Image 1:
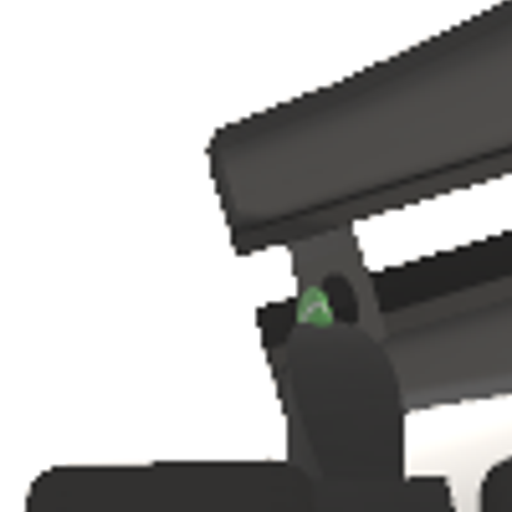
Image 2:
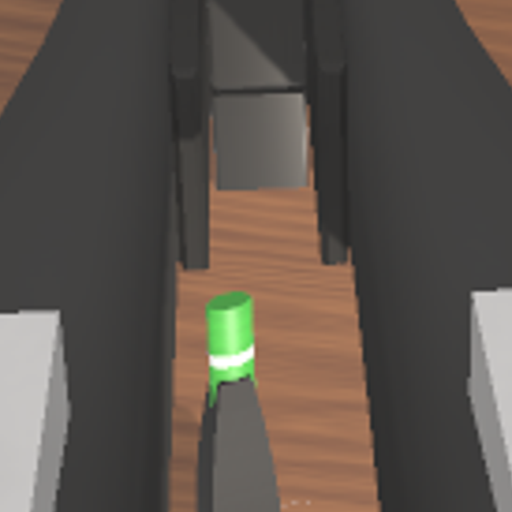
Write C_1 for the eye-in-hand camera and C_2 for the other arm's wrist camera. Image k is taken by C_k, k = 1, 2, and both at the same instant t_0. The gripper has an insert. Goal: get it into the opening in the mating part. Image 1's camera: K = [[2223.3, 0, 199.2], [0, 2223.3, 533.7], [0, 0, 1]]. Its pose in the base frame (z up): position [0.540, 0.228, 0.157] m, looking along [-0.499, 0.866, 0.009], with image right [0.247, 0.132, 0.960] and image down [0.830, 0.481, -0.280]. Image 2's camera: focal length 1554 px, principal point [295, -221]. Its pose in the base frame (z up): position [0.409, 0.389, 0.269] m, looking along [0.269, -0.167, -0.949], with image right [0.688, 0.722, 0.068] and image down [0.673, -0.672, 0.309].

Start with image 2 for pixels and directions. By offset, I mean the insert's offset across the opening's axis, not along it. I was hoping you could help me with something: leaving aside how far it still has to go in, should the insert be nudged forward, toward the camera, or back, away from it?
forward

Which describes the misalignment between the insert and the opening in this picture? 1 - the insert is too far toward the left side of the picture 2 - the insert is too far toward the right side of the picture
1

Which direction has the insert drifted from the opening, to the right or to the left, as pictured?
It has drifted to the left.

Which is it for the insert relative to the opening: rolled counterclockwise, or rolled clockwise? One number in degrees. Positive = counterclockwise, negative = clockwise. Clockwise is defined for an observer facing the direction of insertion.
-15.7

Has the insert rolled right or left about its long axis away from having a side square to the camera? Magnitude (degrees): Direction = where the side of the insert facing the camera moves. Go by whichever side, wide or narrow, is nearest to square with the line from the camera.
Hard to tell from this view: probably between 9.0 deg left and 19.0 deg right. I'd look again from closer, or from another side.
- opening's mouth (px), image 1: [339, 302]
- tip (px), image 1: [313, 316]
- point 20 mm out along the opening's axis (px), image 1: [362, 379]
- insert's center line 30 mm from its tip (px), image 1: [348, 459]
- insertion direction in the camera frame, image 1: [-0.01, -0.32, 0.95]
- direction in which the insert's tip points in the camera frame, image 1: [-0.01, -0.32, 0.95]
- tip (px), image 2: [228, 301]
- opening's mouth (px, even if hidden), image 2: [261, 168]
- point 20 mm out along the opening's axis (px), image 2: [269, 379]
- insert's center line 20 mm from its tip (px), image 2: [238, 492]
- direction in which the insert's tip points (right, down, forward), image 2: [-0.02, -0.92, -0.40]
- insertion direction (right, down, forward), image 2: [-0.02, -0.92, -0.40]
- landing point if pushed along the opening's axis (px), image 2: [221, 154]
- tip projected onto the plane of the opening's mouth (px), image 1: [301, 269]
